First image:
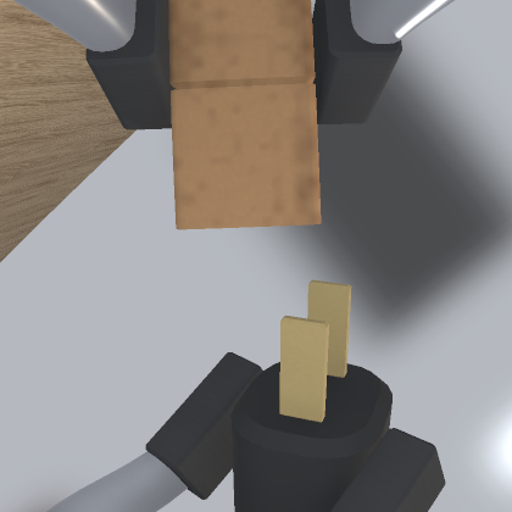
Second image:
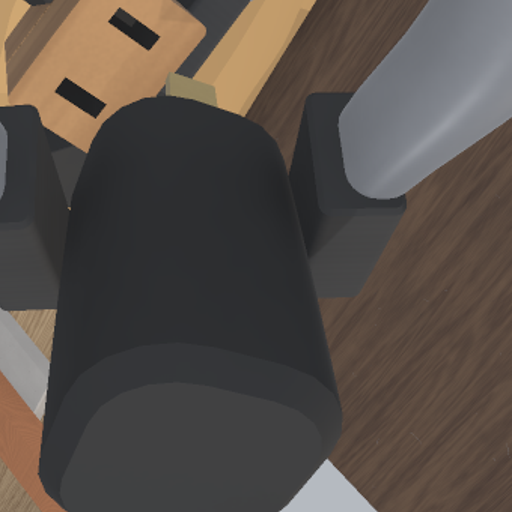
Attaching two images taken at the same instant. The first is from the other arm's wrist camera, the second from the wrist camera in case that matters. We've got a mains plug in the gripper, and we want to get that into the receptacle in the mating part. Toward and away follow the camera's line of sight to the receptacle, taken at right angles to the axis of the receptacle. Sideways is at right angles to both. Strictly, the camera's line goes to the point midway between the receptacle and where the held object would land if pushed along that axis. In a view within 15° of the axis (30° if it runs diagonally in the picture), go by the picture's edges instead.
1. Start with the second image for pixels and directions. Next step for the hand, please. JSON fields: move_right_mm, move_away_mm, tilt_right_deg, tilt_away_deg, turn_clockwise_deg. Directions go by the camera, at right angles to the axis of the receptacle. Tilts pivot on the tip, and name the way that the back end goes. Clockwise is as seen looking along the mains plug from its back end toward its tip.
{"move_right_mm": -3.9, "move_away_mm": -7.9, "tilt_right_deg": 14, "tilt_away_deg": -3, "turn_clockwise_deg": 20}

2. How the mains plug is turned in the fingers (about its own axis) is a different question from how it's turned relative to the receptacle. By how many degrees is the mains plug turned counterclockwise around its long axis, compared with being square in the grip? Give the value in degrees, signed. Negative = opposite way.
-23

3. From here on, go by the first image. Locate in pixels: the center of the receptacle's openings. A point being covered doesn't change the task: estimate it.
(251,218)

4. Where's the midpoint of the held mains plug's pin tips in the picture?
(318,300)

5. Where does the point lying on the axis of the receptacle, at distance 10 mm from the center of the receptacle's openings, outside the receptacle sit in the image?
(254,289)

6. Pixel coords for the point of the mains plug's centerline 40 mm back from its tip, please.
(309,508)

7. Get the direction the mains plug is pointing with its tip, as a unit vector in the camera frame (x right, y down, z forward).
[0.00, -0.97, -0.26]

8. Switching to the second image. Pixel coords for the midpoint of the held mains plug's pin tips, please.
(172,121)

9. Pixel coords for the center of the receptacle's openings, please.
(107,63)

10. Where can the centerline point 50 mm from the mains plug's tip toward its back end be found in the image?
(184,408)

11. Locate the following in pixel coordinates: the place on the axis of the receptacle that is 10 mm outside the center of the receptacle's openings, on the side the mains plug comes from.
(117,83)

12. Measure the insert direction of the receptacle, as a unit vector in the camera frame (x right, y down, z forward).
[-0.21, -0.57, 0.79]

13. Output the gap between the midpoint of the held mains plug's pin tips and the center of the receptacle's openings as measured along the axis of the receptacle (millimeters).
12 mm

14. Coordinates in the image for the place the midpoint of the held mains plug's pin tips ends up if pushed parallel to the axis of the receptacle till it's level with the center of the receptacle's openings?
(155,95)

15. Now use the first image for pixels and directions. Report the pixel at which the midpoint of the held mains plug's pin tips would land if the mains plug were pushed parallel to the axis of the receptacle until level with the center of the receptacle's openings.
(315,216)

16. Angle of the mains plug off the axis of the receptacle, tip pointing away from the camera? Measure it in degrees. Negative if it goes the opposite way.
-14

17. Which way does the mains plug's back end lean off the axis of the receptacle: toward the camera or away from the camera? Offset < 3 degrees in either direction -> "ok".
Away
